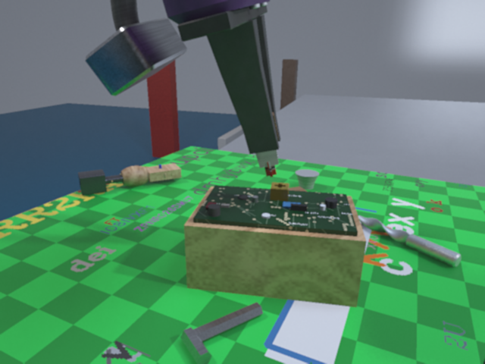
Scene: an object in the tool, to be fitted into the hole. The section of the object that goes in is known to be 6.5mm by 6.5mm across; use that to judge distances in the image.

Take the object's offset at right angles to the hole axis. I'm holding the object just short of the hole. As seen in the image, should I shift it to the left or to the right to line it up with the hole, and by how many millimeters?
To the right, 5.8 mm
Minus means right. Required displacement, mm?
-5.8 mm
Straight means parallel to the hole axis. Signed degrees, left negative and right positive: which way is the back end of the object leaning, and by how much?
-14°
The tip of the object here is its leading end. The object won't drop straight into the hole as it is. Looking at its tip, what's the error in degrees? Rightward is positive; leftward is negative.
+14°
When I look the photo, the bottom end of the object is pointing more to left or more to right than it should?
right
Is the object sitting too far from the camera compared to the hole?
No
